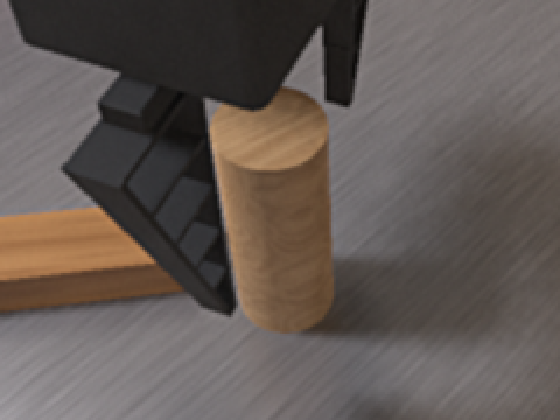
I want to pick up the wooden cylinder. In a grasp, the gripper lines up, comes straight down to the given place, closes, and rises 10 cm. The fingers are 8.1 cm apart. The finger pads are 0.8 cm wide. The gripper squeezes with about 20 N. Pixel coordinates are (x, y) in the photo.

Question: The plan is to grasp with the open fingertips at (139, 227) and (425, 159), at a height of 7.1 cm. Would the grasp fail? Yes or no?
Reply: Yes
